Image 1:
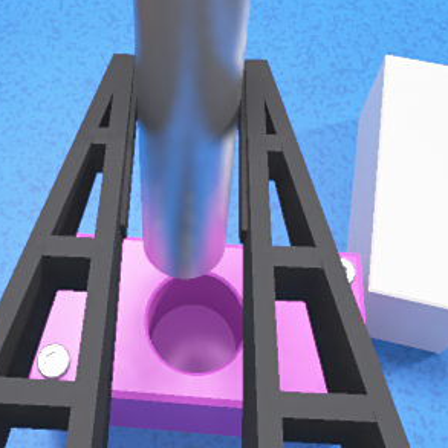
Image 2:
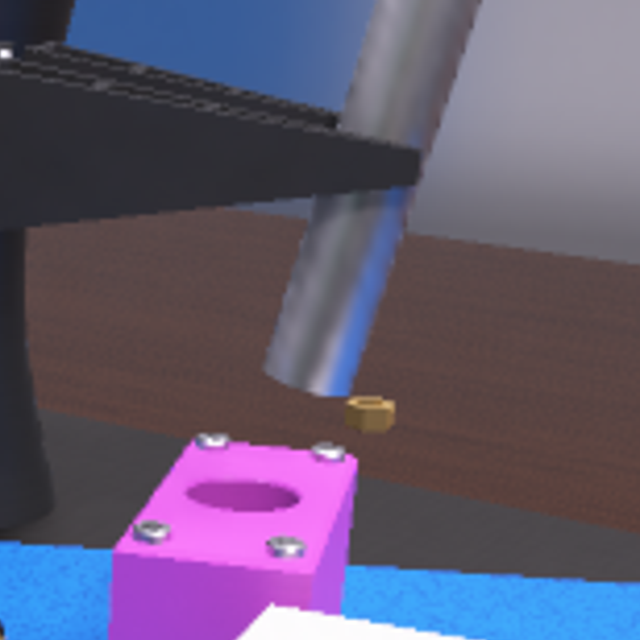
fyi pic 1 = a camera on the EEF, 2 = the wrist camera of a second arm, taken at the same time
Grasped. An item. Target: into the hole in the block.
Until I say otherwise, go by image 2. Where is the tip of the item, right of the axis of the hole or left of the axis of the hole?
right
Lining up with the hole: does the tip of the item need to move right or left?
left
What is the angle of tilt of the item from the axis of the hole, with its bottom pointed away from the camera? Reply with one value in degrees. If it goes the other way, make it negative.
1
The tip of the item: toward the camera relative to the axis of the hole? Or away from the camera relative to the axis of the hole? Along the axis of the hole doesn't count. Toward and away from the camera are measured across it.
away
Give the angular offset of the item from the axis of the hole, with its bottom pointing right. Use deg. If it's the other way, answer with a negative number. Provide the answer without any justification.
-12
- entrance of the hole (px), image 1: (195, 320)
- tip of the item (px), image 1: (184, 241)
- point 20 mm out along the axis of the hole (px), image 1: (198, 291)
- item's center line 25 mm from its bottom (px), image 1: (186, 160)
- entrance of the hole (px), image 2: (242, 493)
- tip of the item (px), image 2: (306, 379)
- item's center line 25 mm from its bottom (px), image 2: (351, 240)
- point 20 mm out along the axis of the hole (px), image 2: (251, 384)
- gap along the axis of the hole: 21.0 mm
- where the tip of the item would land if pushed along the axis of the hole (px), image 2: (295, 493)
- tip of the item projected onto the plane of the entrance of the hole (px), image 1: (182, 275)
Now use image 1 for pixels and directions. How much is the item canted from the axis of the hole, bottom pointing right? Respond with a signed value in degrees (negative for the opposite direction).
1
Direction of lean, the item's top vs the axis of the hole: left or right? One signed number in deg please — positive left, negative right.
1
